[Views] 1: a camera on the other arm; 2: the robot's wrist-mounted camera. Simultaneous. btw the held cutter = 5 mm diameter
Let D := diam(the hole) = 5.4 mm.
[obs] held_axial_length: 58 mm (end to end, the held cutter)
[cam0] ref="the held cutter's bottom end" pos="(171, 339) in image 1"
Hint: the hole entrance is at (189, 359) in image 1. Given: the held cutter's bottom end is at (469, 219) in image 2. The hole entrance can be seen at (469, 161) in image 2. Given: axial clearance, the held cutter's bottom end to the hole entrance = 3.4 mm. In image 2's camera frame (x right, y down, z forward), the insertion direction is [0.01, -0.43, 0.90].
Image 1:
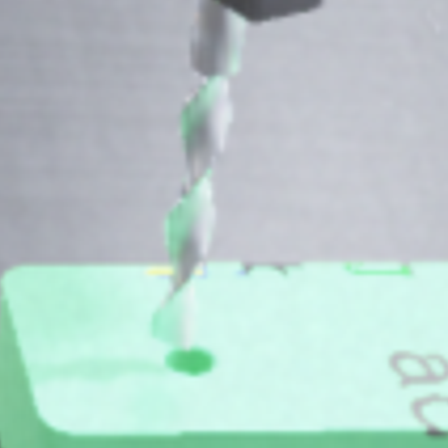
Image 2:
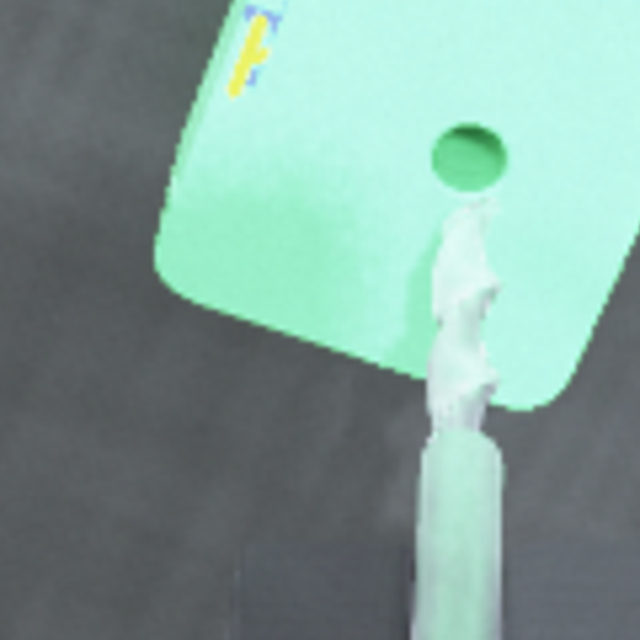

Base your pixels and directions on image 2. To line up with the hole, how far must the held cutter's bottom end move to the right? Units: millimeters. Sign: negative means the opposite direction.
-0.2
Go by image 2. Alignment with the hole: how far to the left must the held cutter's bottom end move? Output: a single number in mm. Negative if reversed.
0.2
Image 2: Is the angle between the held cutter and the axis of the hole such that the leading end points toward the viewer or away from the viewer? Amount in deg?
0 degrees
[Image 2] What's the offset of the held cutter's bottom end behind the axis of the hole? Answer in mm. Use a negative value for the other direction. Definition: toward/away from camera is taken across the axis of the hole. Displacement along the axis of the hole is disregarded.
2.9
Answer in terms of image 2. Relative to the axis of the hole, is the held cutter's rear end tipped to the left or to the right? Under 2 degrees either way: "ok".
ok
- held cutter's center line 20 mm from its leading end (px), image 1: (196, 175)
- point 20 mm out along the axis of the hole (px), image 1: (215, 197)
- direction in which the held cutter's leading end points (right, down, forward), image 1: [-0.07, 0.81, 0.58]
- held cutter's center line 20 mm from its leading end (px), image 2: (465, 360)
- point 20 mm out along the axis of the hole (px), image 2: (464, 296)
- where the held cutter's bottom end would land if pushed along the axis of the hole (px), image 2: (470, 197)
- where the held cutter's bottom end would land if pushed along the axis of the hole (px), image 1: (167, 365)
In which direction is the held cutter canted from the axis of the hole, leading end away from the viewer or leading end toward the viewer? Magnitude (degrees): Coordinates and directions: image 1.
0 degrees
